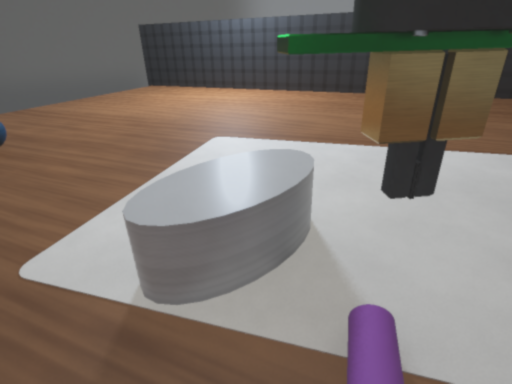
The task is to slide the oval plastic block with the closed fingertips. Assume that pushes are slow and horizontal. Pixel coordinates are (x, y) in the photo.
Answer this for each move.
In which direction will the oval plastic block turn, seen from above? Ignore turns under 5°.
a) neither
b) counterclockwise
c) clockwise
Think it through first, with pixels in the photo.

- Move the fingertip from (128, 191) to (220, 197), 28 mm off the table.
Center of mass: (235, 212)
The line of the push goes through the center of mass.
That leaves almost no lever to turn it.
Answer: a
